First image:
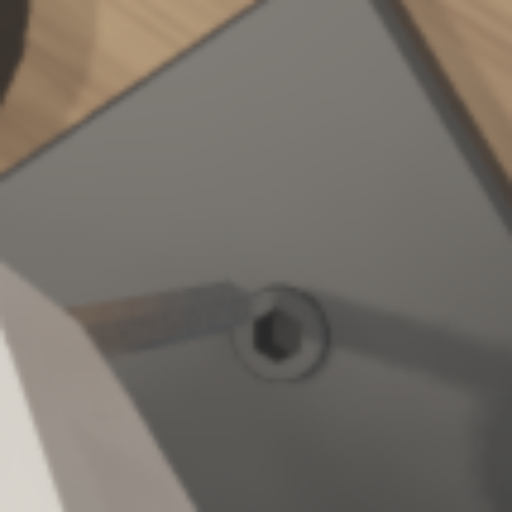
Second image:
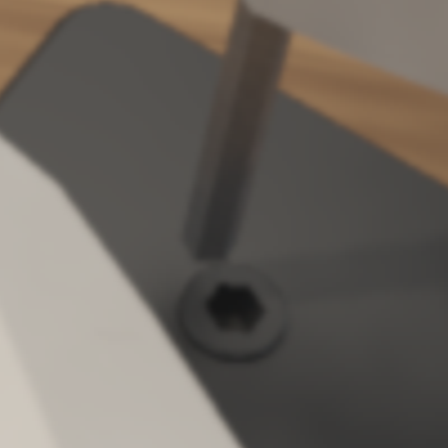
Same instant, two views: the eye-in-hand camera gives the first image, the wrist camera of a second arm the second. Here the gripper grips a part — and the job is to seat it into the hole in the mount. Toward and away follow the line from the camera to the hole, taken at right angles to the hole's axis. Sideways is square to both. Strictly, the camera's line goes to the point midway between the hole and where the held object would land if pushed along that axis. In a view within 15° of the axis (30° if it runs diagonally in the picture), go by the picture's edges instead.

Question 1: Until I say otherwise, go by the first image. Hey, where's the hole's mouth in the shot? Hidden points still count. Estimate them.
[276, 335]

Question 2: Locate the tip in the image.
[230, 305]

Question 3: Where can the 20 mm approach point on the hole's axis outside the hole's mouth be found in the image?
[208, 362]

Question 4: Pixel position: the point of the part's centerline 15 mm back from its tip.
[167, 318]

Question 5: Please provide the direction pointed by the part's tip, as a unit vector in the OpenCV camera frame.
[0.55, -0.07, 0.83]

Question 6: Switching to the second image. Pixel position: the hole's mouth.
[234, 307]

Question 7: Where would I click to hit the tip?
[208, 243]

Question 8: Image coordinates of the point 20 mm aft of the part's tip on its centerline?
[237, 126]

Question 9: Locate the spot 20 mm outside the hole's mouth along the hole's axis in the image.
[279, 198]

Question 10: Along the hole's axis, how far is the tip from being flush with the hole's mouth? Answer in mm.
7.5 mm

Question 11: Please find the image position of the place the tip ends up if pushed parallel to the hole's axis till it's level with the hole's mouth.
[193, 282]

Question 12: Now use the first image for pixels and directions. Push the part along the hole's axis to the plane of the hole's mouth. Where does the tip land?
[255, 297]

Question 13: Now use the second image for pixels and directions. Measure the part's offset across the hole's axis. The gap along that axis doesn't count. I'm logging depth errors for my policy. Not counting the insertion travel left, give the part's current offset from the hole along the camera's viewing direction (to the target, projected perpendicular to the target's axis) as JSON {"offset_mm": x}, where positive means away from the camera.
{"offset_mm": 0.9}

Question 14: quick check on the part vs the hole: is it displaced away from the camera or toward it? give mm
away from the camera, 0.9 mm

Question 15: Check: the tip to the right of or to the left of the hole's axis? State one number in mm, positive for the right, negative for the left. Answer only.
-4.5

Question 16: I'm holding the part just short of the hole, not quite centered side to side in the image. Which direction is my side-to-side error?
Leftward.

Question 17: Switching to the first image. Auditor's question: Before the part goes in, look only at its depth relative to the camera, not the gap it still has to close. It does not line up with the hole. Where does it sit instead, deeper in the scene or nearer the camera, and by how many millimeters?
Deeper in the scene, 0.7 mm
